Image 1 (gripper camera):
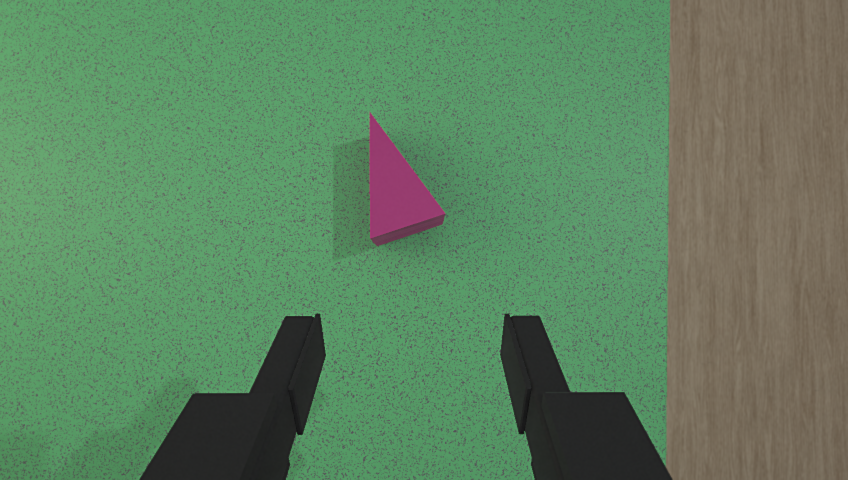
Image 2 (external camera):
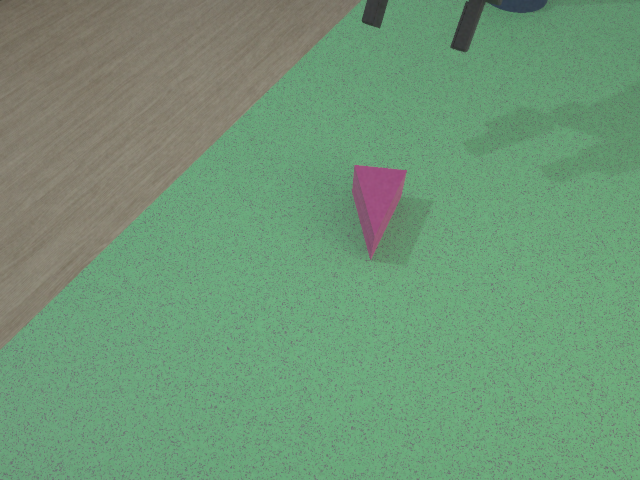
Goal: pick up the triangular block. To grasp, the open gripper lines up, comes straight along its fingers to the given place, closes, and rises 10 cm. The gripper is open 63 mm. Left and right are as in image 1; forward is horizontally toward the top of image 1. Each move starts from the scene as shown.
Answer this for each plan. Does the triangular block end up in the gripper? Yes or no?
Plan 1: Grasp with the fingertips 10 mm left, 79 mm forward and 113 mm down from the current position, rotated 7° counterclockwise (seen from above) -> Yes
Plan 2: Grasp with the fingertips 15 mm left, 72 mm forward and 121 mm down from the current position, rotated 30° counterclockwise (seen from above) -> Yes
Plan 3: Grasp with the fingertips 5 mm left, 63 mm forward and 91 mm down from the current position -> No
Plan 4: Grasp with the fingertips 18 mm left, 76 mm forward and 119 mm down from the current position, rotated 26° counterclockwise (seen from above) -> Yes
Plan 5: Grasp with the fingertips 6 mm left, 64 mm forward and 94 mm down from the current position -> No
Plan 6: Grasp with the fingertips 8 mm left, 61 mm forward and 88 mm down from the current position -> No
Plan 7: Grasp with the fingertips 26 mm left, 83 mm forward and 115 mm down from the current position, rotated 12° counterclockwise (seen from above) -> No
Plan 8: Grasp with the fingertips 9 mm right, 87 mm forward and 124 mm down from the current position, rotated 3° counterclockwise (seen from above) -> No
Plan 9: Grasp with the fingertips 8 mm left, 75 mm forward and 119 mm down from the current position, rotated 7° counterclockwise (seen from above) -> Yes
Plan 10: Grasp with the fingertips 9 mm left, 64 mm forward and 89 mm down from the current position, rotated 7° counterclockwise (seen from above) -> No
